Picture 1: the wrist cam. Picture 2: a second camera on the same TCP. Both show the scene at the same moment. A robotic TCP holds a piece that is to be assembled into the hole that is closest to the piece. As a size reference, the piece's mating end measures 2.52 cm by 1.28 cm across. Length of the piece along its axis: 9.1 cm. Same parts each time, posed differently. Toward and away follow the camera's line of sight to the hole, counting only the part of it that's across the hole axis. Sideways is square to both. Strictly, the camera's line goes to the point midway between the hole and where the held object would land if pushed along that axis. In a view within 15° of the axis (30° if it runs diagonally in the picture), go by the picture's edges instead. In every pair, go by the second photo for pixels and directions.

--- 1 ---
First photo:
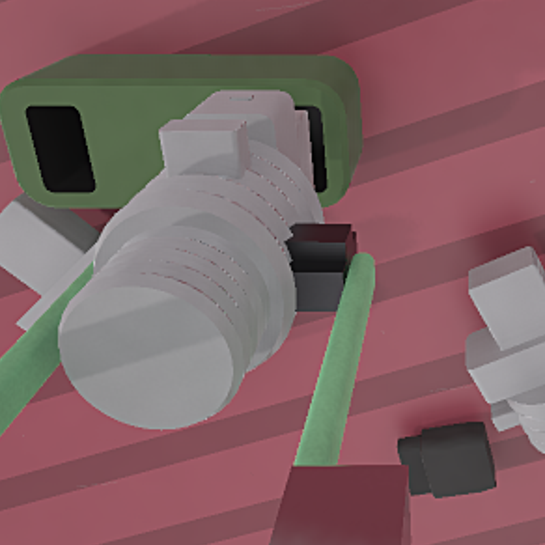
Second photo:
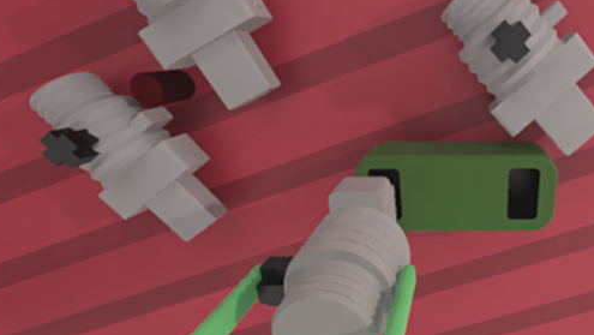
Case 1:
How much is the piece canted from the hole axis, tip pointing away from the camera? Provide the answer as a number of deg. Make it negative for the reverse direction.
0
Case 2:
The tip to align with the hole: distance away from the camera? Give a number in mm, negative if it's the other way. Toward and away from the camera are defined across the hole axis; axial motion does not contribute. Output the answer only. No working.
-3.2
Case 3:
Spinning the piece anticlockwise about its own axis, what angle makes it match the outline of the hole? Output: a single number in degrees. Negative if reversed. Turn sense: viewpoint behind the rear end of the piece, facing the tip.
0
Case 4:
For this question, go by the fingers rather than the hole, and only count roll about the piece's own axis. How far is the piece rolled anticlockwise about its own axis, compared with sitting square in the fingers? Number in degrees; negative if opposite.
0
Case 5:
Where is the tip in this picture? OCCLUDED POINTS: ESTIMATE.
(383, 207)
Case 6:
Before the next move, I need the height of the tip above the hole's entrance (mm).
8.0 mm

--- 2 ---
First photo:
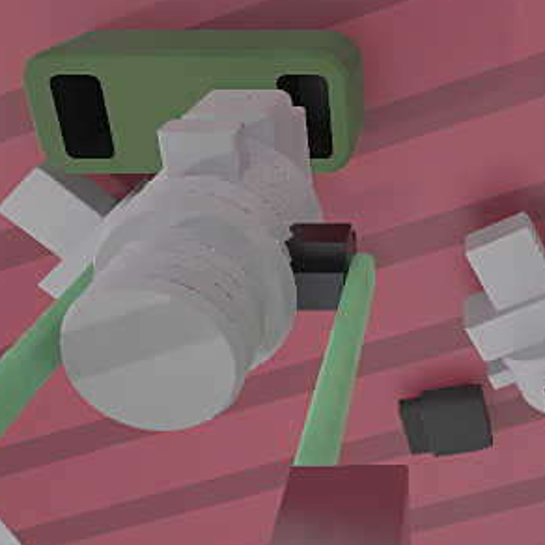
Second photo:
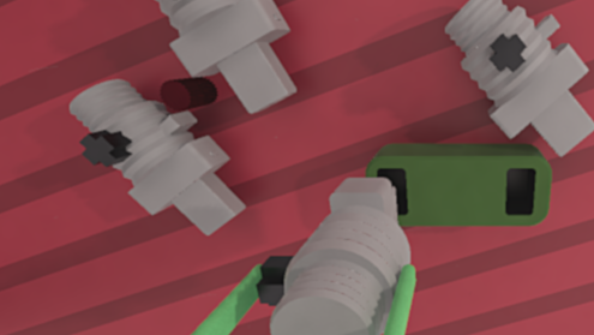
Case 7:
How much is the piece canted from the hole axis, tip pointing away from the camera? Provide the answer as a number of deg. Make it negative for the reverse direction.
0
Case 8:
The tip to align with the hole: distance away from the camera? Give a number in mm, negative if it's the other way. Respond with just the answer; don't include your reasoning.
0.0
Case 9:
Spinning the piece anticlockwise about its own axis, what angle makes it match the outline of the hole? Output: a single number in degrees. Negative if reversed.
0
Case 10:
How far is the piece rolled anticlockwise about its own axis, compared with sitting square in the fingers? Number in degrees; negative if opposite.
0
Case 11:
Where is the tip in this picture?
(384, 209)
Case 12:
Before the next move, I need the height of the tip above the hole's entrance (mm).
23.8 mm

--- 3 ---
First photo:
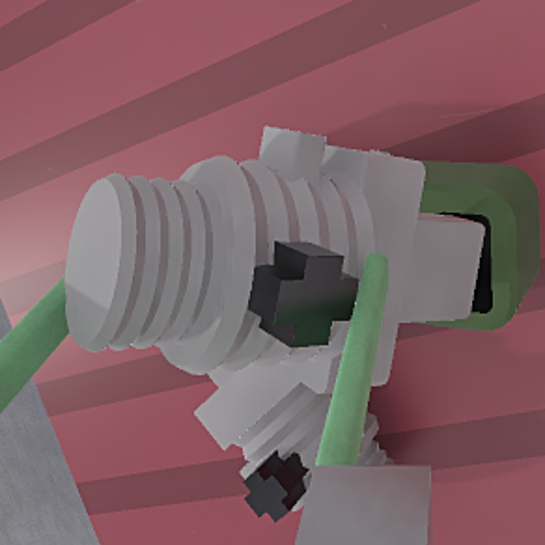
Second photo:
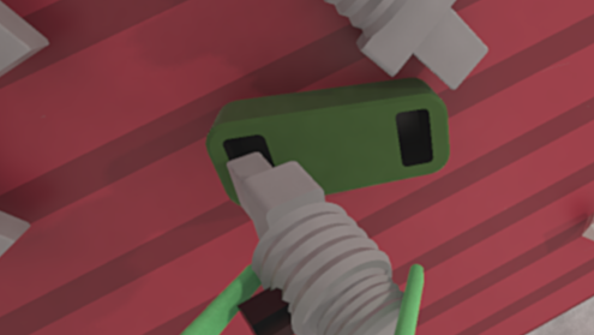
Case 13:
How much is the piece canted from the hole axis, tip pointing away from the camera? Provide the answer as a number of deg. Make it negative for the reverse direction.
-3
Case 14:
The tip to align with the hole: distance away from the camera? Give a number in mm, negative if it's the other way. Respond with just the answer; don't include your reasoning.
-2.4
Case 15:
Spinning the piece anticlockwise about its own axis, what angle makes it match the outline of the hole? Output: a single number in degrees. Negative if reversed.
+4
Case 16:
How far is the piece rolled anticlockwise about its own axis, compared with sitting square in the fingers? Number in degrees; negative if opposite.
-14
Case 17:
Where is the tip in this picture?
(248, 178)
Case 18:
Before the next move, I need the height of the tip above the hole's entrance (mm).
6.7 mm
